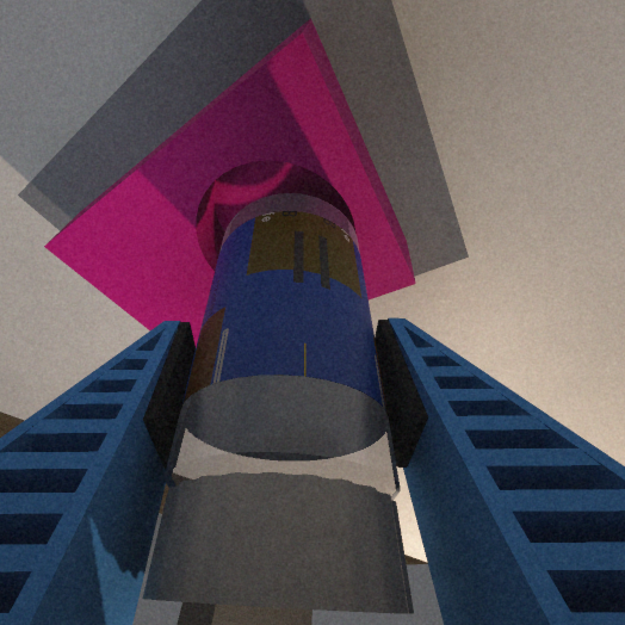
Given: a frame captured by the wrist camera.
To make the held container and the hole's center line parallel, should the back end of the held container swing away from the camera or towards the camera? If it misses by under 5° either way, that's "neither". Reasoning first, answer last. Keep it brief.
Leading end at (290, 252)
50 mm back along its center line: (283, 427)
If it were straight, that would be at (258, 419)
The difference has a component of 4.5 px away from the camera
At about 2.59 px/mm, that's 4.5 / 2.59 = 1.7 mm
Its back end leans asin(1.7 / 50) = 2° that way, so its leading end points towards the camera
Answer: neither

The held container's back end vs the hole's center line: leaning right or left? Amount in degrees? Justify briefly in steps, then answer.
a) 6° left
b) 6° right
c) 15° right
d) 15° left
Leading end at (290, 252)
50 mm back along its center line: (283, 427)
If it were straight, that would be at (258, 419)
The difference has a component of 26.9 px right
At about 5.64 px/mm, that's 26.9 / 5.64 = 4.8 mm
Its back end leans asin(4.8 / 50) = 6° that way, so its leading end points left
Answer: b

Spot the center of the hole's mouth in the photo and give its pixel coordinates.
(274, 243)

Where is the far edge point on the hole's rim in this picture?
(263, 299)

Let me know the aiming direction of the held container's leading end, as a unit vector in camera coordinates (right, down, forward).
[0.04, -0.77, 0.63]

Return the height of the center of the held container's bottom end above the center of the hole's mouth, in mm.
1.8

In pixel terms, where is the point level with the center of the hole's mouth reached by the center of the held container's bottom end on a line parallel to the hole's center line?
(290, 248)

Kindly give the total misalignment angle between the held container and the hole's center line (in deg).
6
